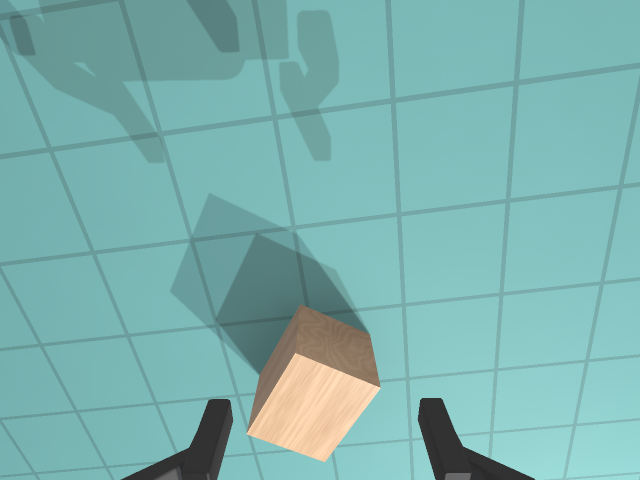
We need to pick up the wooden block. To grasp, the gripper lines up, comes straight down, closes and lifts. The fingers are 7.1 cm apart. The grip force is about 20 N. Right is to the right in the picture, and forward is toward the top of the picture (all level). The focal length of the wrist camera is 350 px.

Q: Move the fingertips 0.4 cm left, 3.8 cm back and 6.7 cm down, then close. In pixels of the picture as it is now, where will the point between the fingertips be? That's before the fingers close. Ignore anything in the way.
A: (316, 364)

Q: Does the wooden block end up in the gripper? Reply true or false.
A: true

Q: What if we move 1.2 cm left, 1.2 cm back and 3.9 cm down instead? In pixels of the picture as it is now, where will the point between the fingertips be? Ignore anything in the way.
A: (299, 362)

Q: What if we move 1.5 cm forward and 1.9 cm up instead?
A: (325, 425)
